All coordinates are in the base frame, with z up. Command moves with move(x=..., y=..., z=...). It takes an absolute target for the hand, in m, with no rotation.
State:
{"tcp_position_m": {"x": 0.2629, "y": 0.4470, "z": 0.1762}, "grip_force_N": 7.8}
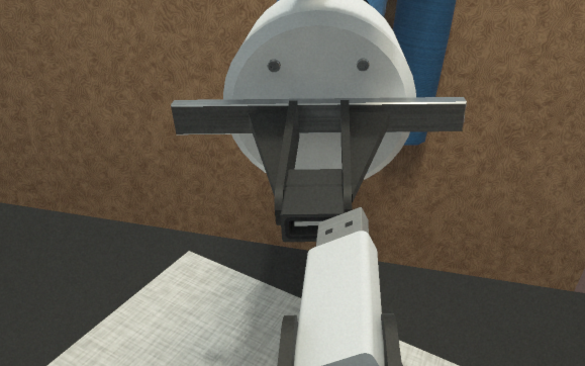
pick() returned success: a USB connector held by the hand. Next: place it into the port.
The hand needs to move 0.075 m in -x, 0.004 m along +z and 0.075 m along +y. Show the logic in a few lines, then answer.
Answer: Now at {"x": 0.2629, "y": 0.4470, "z": 0.1762}
Move by {"x": -0.0750, "y": 0.0750, "z": 0.0040}
x: 0.2629 - 0.0750 = 0.1879
y: 0.4470 + 0.0750 = 0.5220
z: 0.1762 + 0.0040 = 0.1802
Answer: move(x=0.1879, y=0.5220, z=0.1802)
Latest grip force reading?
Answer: 7.8 N
